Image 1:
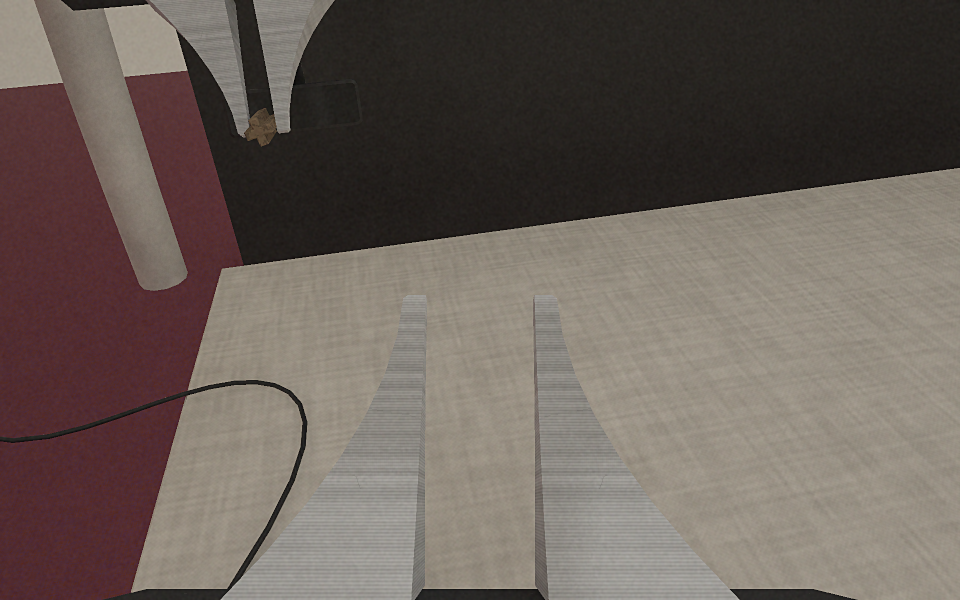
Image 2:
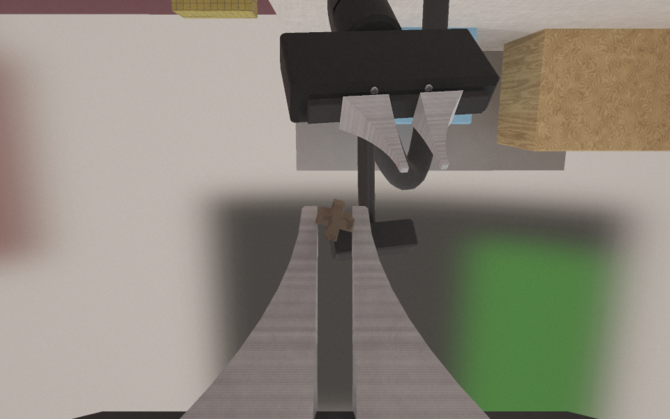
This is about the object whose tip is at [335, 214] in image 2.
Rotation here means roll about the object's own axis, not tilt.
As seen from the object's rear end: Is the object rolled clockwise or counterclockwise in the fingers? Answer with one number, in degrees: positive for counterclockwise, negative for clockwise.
-14

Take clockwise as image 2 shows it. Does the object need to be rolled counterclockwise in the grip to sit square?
Yes
